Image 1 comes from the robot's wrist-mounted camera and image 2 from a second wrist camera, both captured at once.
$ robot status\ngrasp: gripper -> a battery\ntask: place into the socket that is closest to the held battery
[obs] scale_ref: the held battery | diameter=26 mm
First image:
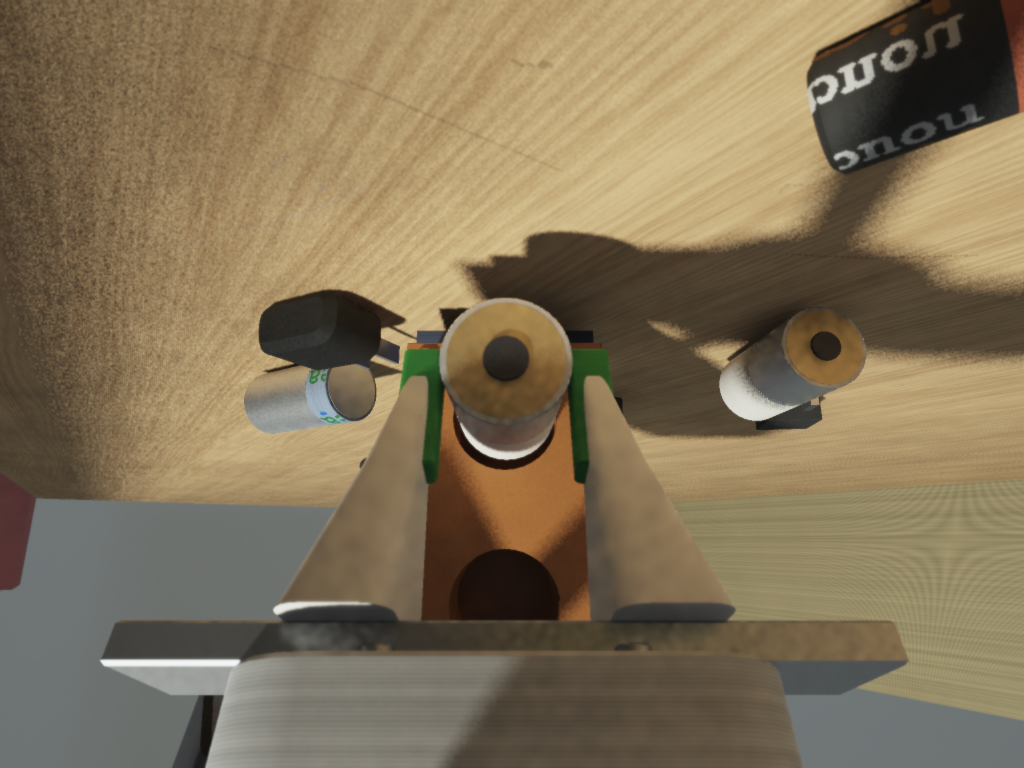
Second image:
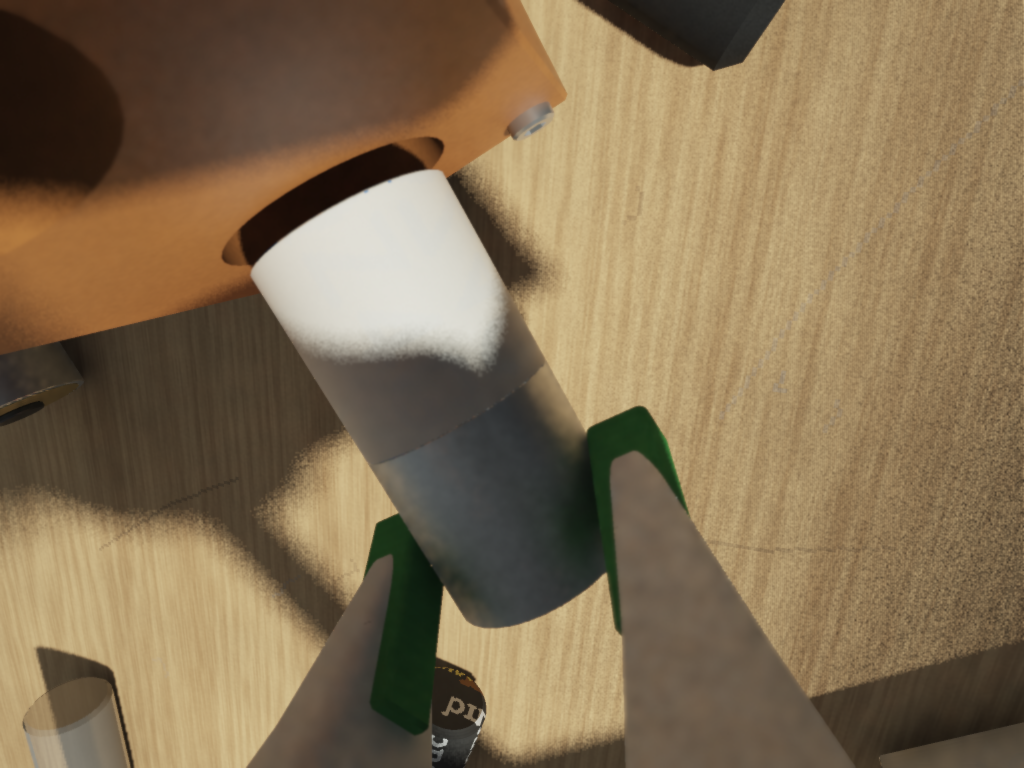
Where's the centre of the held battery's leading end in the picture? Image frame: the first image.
(506, 412)

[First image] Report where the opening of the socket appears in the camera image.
(504, 417)

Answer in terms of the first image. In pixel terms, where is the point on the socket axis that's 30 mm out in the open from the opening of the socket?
(504, 392)

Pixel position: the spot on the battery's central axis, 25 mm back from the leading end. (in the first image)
(506, 390)

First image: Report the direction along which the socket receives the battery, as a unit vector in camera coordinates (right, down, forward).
[0.00, 0.24, 0.97]

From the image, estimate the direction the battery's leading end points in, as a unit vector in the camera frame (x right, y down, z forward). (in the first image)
[0.00, 0.24, 0.97]

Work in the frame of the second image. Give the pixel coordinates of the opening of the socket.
(338, 205)

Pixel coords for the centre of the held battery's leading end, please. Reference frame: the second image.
(349, 224)

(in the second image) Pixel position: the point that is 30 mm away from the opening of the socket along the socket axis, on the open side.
(463, 420)

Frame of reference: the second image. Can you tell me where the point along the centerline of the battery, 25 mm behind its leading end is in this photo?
(452, 401)

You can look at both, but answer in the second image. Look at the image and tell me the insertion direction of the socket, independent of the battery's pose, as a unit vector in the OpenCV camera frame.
[-0.49, -0.86, -0.16]

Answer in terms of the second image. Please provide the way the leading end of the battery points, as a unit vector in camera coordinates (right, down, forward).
[-0.49, -0.86, -0.16]

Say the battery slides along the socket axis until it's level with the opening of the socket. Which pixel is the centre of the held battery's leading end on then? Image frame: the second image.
(339, 207)

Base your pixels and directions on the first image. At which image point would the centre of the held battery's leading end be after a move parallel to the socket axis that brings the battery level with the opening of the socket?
(506, 414)

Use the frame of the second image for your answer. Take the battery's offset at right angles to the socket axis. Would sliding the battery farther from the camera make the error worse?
Yes

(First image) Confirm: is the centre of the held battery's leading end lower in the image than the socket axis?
no

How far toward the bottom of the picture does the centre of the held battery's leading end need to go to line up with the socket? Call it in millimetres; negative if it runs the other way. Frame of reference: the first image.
1.0
